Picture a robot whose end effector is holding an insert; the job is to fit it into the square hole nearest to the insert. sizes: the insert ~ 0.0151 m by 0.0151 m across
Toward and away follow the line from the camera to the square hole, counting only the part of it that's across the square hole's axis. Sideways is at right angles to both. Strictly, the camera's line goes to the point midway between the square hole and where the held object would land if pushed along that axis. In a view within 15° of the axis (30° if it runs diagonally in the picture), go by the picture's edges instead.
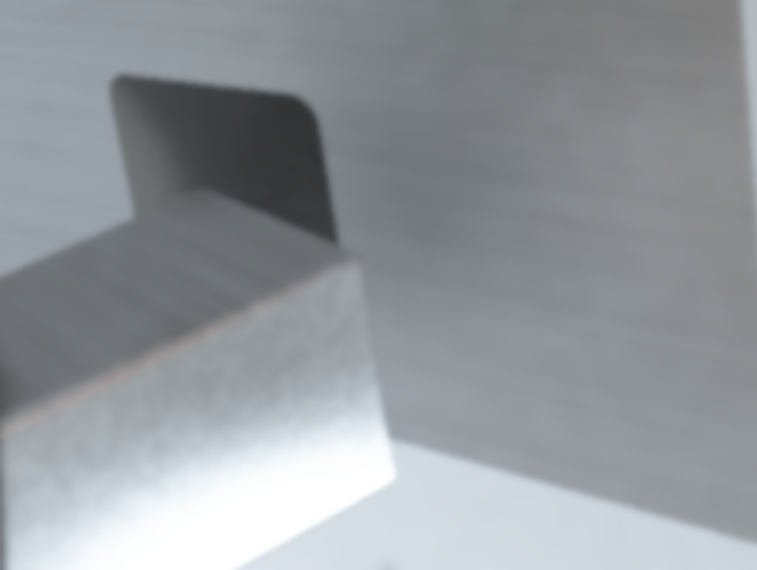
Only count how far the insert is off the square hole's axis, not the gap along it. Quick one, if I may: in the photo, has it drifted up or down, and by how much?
Down, 8.9 mm
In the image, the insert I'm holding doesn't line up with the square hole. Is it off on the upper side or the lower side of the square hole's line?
lower
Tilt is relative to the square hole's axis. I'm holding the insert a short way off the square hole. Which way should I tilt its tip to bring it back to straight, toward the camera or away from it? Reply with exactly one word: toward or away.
away
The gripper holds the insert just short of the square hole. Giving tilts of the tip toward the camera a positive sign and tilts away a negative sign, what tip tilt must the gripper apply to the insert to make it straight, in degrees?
-13°
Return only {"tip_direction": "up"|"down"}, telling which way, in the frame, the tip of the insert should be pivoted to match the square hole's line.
{"tip_direction": "up"}
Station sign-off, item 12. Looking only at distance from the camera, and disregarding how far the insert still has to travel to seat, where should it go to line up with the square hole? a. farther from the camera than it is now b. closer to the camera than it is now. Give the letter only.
a
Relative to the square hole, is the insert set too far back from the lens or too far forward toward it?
Too far forward toward the lens, 6.1 mm.
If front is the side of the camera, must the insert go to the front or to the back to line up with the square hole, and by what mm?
To the back, 6.1 mm.
